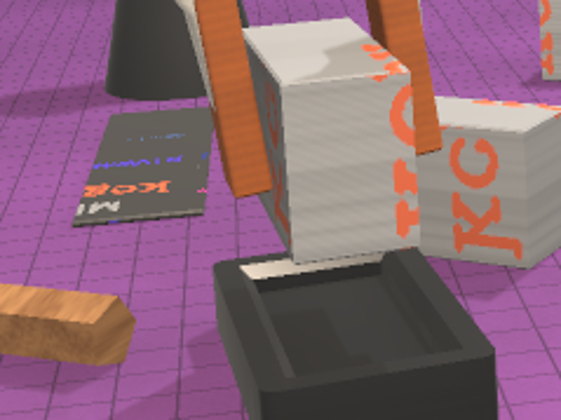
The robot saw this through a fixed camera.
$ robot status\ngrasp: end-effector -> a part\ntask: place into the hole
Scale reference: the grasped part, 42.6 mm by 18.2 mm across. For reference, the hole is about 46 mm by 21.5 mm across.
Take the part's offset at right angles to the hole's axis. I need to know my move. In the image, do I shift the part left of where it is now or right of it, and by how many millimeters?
Right of it, 1 mm
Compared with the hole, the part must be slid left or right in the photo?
Right
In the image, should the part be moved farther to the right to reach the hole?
Yes
